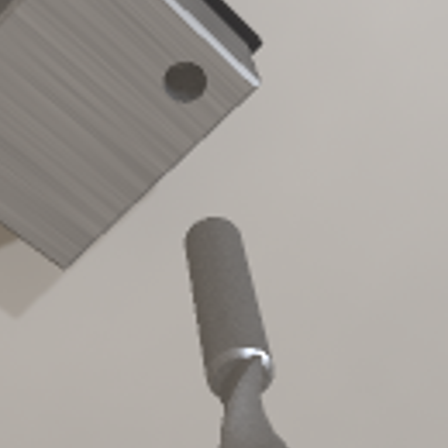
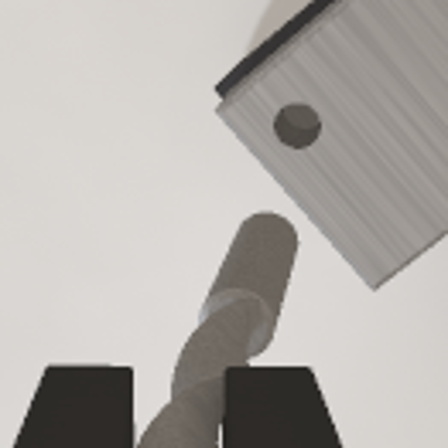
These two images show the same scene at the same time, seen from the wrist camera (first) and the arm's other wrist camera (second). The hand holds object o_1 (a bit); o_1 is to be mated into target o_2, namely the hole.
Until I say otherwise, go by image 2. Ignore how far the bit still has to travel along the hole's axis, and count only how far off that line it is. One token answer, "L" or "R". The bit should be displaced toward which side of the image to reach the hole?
L
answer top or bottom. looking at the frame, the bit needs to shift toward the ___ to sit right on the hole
top
